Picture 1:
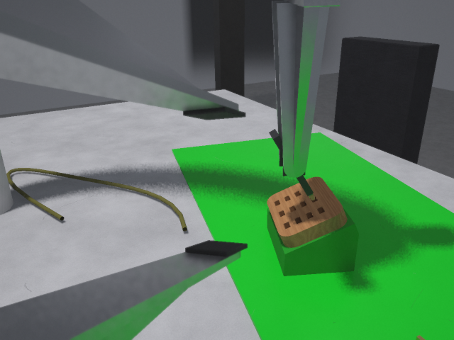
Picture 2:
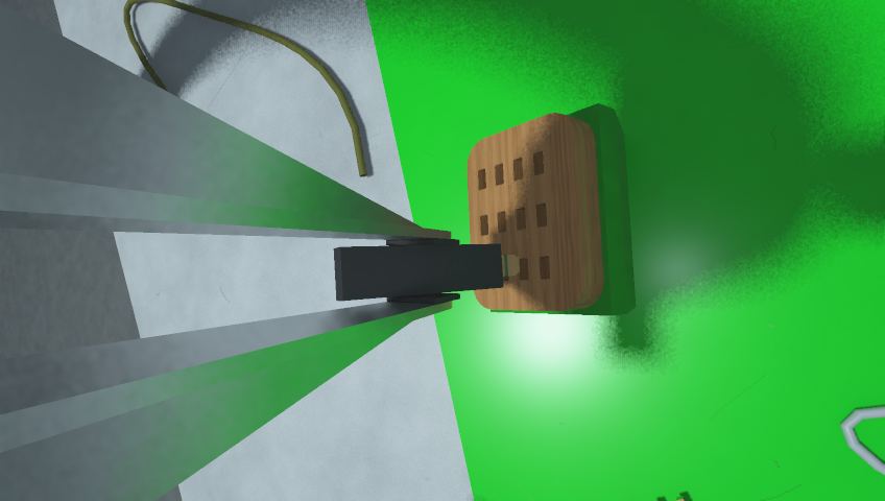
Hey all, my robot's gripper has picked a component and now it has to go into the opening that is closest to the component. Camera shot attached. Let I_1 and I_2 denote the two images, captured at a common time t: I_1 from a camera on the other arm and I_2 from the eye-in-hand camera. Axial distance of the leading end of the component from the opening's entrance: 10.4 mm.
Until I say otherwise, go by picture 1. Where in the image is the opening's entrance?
(320, 210)
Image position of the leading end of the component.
(313, 198)
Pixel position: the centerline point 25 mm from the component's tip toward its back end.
(296, 171)
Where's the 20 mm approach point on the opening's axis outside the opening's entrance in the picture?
(310, 187)
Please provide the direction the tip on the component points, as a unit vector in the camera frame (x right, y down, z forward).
[0.52, 0.75, 0.40]
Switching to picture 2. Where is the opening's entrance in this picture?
(543, 267)
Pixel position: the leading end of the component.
(517, 265)
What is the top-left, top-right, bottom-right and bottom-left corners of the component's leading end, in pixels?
(514, 258), (518, 258), (519, 271), (515, 271)
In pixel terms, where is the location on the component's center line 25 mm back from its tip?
(448, 268)
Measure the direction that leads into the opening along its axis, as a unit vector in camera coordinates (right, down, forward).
[0.78, 0.00, 0.62]
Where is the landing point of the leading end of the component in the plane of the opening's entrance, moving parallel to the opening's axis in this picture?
(539, 264)
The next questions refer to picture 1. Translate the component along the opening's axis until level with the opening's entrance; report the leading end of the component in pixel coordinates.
(318, 210)
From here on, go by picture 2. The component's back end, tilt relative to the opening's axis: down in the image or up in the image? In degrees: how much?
Down, 1 degree
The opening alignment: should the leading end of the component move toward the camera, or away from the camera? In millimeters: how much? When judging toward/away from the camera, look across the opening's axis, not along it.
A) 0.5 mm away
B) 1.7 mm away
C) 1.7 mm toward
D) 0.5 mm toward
C
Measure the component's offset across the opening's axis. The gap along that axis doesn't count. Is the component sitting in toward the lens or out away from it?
out
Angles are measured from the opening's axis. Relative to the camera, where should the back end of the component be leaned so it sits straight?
Toward the camera
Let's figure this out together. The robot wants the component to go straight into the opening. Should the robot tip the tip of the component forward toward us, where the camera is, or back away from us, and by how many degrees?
Back away from us, 7 degrees.
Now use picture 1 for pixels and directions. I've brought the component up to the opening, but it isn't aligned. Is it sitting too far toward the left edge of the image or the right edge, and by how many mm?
The left edge, 1.7 mm
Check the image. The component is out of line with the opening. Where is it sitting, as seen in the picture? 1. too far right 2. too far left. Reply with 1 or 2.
2
